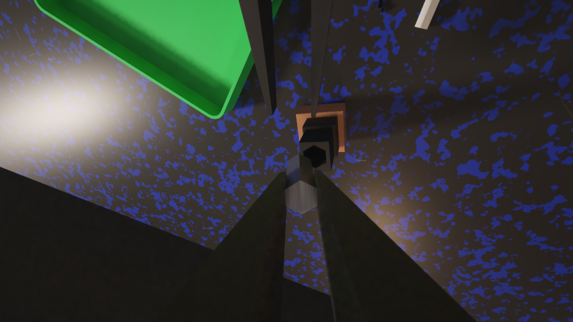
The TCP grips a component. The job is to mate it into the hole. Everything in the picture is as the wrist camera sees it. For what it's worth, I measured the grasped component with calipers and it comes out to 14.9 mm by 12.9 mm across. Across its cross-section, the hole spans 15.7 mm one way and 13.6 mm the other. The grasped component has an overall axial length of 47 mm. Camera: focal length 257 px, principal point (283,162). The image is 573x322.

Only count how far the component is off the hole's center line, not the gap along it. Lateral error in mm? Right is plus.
-6.8 mm
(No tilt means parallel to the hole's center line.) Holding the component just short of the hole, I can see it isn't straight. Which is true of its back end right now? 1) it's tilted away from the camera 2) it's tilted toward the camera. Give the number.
2
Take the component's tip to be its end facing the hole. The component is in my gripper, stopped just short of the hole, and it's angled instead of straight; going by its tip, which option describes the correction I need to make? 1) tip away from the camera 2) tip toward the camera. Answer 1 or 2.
2
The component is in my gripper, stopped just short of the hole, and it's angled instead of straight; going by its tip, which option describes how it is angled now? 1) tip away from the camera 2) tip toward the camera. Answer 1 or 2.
1
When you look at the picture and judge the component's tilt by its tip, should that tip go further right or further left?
The tip should go further right.
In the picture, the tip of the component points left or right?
left
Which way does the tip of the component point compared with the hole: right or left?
Left
